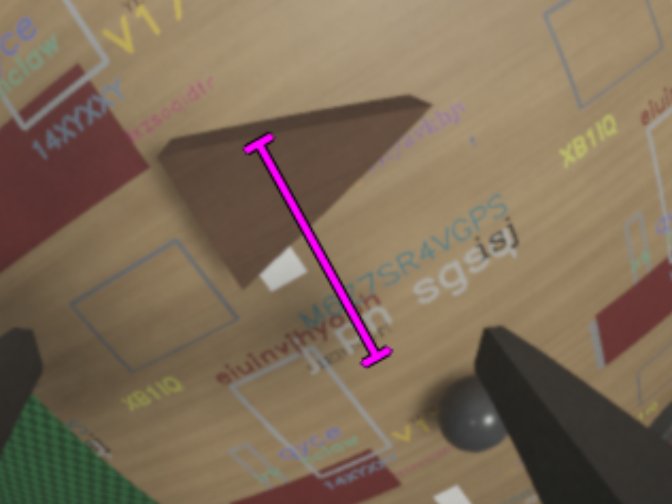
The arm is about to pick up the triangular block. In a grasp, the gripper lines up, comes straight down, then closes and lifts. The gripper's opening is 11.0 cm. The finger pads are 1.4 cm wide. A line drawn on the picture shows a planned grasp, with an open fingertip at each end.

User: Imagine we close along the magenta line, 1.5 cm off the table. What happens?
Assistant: A finger hits the triangular block on the way in.
